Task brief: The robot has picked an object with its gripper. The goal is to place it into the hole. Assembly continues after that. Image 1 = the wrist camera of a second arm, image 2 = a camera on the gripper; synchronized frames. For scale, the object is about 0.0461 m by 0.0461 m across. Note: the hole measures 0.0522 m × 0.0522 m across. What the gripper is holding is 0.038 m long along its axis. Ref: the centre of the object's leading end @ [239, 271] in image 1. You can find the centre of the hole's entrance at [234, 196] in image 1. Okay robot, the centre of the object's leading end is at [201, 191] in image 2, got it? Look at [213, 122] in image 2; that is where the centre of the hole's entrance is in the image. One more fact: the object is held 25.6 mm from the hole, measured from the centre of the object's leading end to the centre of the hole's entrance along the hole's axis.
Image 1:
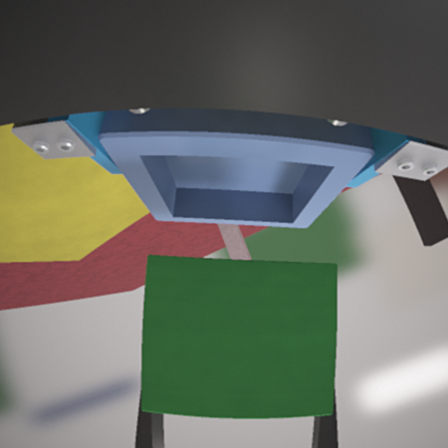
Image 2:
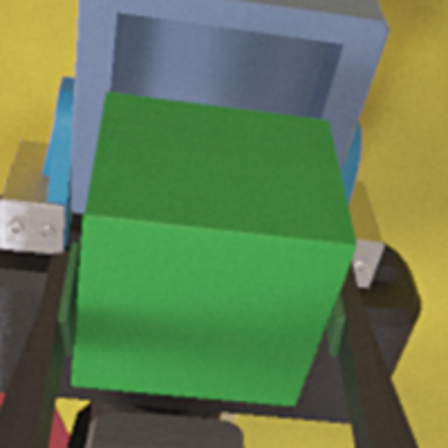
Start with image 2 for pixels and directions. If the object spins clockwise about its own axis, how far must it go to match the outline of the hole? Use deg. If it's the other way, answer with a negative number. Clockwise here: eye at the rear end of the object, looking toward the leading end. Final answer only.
0
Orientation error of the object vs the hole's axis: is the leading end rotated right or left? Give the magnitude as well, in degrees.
0°
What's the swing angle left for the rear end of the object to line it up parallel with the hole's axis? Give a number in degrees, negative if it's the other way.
0
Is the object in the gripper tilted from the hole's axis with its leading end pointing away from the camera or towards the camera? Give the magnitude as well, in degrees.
0°
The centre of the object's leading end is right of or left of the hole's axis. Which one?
Left
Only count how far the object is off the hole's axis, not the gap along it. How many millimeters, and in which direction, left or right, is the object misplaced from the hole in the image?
2.9 mm, left
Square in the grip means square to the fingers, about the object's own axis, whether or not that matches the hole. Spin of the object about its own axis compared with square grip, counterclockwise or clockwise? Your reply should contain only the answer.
Clockwise
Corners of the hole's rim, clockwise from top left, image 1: [139, 155], [334, 166], [292, 223], [172, 217]
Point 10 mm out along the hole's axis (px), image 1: [233, 224]
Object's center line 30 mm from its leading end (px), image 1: [236, 366]
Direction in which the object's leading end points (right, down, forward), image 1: [0.03, -0.97, 0.24]
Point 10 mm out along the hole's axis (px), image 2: [214, 146]
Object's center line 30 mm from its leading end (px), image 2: [202, 289]
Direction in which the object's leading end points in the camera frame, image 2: [0.00, -0.64, 0.77]
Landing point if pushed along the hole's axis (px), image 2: [201, 125]
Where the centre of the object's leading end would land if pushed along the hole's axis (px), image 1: [242, 195]
